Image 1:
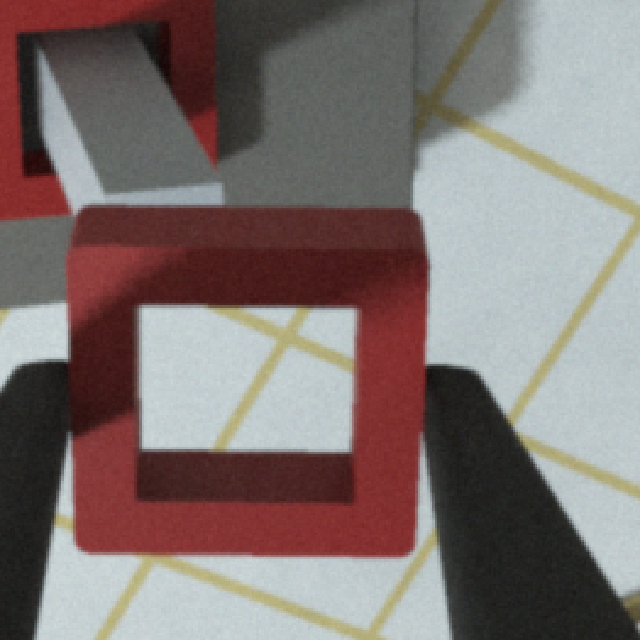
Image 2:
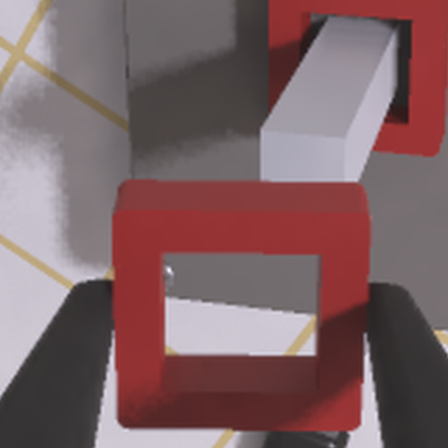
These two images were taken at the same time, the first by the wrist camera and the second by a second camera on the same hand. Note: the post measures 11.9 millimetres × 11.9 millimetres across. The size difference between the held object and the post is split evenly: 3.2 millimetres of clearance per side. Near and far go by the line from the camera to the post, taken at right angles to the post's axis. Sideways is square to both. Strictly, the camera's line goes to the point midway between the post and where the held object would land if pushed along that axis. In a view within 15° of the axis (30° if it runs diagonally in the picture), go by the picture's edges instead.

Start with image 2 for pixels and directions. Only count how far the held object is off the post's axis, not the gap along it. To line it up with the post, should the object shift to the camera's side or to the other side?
the camera's side
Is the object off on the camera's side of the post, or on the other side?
the other side
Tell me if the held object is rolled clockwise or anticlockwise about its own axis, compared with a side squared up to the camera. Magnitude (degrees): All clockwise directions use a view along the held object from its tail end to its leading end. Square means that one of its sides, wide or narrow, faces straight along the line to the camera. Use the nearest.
0°
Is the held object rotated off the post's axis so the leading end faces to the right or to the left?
left
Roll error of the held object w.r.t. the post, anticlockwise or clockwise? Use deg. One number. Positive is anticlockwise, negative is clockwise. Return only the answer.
-1
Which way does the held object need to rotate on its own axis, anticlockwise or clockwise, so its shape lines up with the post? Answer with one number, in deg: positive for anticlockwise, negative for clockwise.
1
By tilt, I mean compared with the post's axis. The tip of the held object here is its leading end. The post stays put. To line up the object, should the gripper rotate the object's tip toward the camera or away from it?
Rotate the tip 6° toward the camera.
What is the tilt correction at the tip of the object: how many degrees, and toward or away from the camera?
6° toward the camera
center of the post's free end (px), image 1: [165, 243]
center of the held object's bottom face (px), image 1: [247, 358]
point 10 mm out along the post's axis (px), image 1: [186, 286]
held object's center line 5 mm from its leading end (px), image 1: [246, 387]
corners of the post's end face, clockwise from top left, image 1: [104, 195], [222, 182], [224, 290], [108, 303]
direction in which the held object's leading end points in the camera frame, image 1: [0.00, -0.38, 0.92]
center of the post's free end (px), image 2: [302, 173]
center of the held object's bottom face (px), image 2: [240, 289]
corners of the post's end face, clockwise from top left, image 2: [260, 130], [345, 138], [343, 216], [260, 208]
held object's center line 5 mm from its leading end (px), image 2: [240, 310]
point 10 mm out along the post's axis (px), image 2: [286, 205]
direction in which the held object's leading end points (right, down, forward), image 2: [0.00, -0.38, 0.92]
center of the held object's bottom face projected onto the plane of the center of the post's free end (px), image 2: [292, 187]
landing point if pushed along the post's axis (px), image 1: [178, 222]
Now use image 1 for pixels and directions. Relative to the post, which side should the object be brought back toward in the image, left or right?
Left
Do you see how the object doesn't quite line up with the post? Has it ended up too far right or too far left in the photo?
It's ended up too far right.
